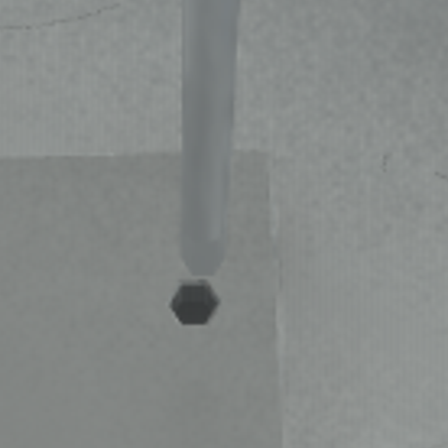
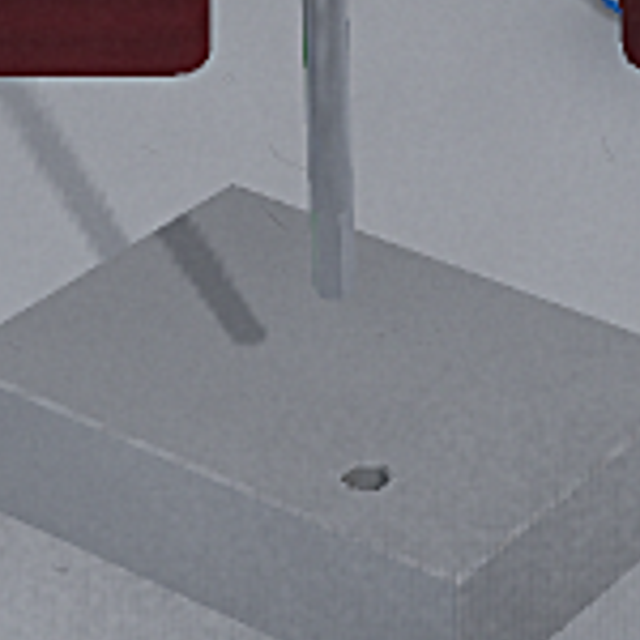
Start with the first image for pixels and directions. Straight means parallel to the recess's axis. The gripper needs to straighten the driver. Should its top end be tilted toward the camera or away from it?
away
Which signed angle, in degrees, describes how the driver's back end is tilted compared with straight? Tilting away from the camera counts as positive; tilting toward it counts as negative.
-2°
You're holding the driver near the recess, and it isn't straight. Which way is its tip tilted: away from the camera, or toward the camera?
away
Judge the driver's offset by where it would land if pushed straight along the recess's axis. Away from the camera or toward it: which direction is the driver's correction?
Away from the camera.
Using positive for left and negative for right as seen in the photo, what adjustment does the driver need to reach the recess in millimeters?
+0.9 mm
